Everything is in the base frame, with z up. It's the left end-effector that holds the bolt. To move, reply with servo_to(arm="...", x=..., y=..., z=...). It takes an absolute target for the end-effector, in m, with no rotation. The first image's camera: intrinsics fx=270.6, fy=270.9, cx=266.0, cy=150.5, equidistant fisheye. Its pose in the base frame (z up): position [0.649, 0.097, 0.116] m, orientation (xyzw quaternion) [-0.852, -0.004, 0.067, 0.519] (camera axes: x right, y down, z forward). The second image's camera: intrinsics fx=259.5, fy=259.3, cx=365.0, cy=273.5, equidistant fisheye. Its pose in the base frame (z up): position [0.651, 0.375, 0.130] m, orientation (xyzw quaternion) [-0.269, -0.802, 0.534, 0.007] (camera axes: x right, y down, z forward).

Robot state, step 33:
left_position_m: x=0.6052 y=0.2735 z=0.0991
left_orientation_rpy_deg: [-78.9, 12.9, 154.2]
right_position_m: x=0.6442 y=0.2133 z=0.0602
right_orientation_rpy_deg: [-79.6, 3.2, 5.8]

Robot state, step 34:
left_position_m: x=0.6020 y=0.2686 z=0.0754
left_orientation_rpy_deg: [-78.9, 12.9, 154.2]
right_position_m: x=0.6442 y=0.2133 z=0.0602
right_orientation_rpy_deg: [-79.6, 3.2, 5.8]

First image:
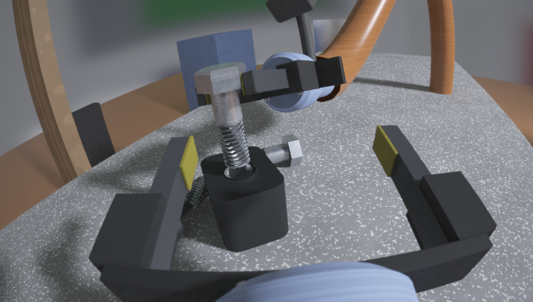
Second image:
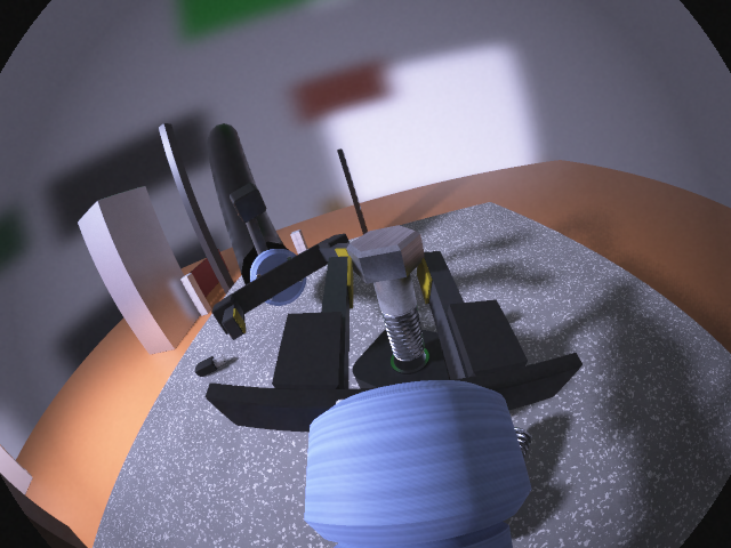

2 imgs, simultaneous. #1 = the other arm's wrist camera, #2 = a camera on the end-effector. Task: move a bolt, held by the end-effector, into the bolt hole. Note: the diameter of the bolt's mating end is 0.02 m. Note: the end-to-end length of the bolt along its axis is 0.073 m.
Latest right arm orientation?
[-79.6, 3.2, 5.8]
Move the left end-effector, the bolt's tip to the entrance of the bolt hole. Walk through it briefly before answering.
Now at x=0.6020 y=0.2686 z=0.0754
Move by x=0.0007 y=-0.0004 z=-0.0068
x: 0.6020 + 0.0007 = 0.6027
y: 0.2686 - 0.0004 = 0.2682
z: 0.0754 - 0.0068 = 0.0686
=> servo_to(arm="left", x=0.6027, y=0.2682, z=0.0686)
